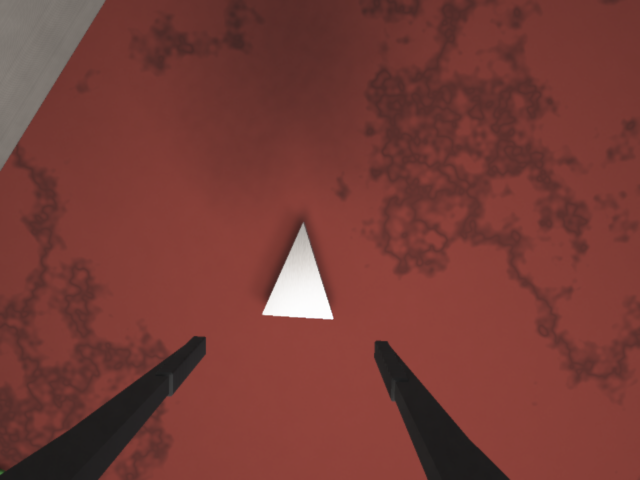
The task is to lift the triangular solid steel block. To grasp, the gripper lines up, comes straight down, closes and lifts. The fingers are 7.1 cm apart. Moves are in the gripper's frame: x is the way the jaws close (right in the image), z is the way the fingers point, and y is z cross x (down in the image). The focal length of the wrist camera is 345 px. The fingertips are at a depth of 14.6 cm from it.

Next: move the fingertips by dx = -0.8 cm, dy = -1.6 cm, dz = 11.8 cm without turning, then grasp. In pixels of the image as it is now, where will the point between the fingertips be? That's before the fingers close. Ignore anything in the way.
(292, 268)

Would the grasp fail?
No
